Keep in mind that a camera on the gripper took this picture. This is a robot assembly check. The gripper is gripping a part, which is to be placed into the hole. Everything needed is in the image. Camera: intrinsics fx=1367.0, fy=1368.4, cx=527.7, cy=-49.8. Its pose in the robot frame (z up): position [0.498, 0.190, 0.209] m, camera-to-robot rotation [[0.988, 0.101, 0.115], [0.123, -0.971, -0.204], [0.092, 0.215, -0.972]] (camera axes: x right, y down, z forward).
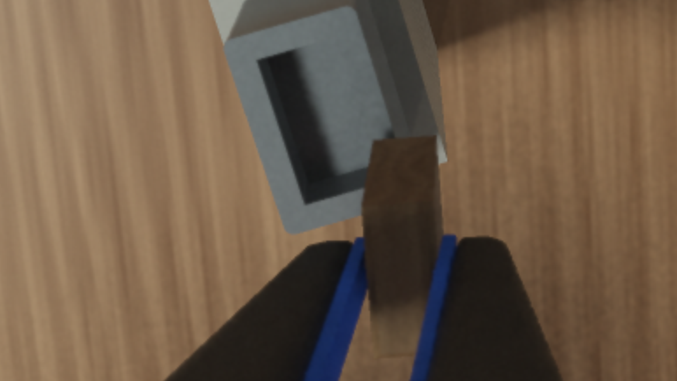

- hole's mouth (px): [319, 122]
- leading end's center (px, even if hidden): [410, 202]
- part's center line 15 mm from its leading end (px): [405, 259]
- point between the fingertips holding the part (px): [407, 254]
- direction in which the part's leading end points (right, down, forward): [-0.05, -0.19, 0.98]
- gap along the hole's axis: 0.0015 m
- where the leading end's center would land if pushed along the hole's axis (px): [410, 197]
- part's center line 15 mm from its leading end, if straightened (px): [411, 262]

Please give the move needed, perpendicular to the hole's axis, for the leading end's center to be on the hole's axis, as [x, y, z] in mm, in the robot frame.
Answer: [-10.7, 7.8, 0.0]

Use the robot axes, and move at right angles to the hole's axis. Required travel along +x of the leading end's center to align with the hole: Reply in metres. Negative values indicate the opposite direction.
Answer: -0.0107

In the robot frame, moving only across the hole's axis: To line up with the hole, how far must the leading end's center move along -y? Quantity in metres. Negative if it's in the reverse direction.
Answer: -0.0078

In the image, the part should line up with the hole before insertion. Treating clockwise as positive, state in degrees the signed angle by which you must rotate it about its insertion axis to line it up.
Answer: -12°

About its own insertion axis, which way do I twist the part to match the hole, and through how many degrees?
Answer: Counterclockwise, through 12 degrees.

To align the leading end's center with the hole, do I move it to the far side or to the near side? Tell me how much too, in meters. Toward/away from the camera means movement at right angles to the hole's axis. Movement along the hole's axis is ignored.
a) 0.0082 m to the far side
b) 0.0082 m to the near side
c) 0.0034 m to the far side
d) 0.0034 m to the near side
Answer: b

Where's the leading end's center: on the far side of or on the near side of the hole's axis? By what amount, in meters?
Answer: 0.0082 m to the far side

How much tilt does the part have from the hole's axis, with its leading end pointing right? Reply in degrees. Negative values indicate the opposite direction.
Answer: +2

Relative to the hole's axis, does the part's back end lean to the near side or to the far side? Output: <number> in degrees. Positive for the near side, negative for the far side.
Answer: +1
